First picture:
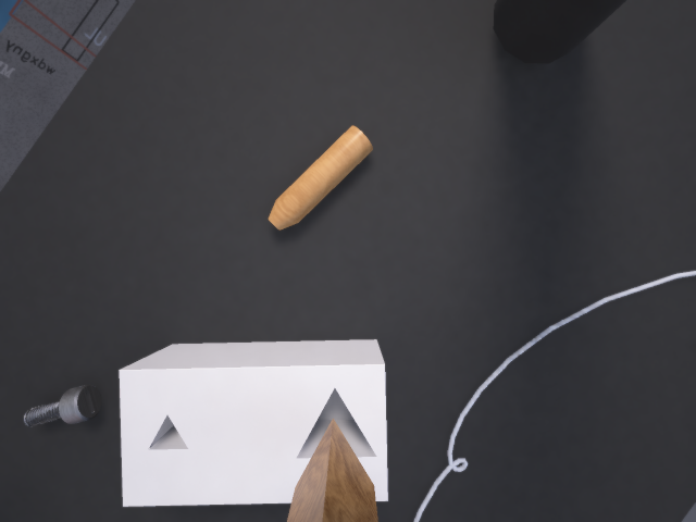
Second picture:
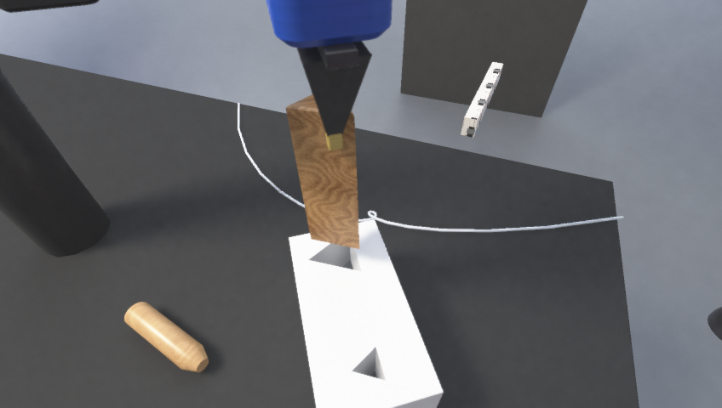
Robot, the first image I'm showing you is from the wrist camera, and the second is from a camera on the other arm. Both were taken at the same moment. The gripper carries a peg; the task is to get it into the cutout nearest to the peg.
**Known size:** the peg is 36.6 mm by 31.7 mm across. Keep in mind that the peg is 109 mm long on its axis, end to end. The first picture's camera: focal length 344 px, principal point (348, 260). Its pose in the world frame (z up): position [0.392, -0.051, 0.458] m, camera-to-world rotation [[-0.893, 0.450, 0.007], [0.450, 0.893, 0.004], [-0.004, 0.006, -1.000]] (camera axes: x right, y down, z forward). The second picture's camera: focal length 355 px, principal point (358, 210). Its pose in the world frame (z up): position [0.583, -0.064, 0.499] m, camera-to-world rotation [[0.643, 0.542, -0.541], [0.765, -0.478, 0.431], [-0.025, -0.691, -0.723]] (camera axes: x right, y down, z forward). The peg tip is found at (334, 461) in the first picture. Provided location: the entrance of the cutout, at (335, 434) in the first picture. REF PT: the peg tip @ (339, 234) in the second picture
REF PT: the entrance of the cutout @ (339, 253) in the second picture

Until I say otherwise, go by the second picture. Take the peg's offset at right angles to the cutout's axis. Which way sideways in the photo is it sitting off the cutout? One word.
right

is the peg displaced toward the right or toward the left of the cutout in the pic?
toward the right

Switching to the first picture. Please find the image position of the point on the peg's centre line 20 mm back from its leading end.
(332, 490)

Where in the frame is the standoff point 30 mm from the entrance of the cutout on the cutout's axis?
(333, 468)

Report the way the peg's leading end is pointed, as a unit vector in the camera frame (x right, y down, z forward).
[0.00, -0.01, 1.00]

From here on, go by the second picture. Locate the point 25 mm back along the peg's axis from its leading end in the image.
(337, 210)

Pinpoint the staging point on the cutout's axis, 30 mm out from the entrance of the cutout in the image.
(336, 227)

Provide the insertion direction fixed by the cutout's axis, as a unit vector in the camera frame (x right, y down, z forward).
[0.03, 0.69, 0.72]

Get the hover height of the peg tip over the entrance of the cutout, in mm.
22

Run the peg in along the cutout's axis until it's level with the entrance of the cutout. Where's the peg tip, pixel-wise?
(341, 252)

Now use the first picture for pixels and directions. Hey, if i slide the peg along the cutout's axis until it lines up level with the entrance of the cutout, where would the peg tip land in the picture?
(336, 437)
